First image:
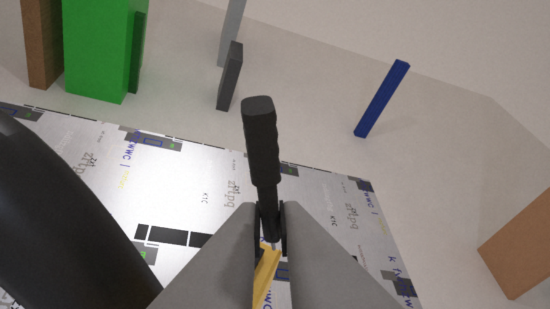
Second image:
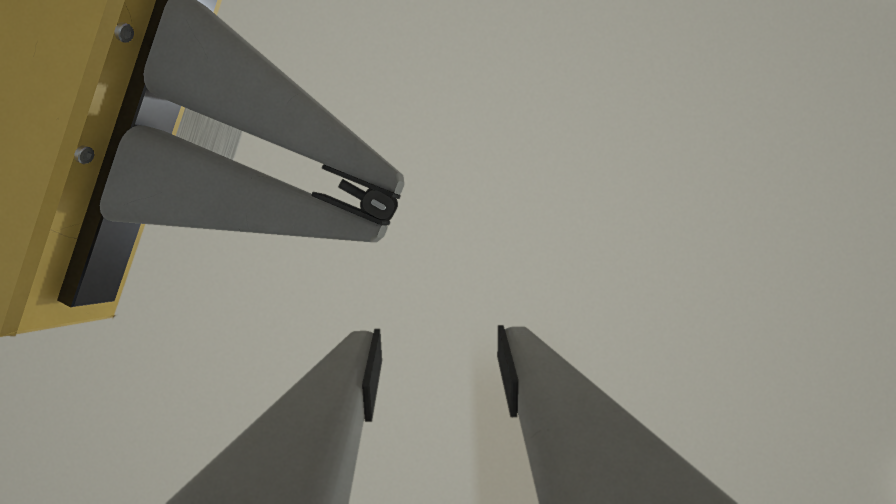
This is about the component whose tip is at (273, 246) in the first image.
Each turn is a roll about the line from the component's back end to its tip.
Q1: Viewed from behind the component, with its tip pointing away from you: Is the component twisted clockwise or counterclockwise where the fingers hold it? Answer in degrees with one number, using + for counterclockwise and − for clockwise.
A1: 8
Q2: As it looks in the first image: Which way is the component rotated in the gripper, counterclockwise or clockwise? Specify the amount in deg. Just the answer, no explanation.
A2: counterclockwise, 8 degrees
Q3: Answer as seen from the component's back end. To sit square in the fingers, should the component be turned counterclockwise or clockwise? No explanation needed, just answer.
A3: clockwise
